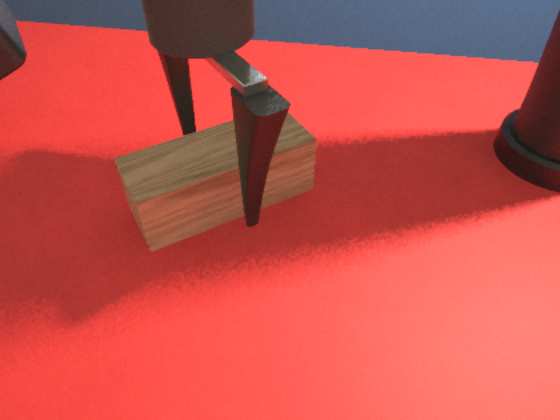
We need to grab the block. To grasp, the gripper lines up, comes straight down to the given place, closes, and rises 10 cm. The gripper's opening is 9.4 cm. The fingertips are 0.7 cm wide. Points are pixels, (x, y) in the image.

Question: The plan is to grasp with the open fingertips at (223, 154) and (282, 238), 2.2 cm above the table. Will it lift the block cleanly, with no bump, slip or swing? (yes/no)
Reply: no
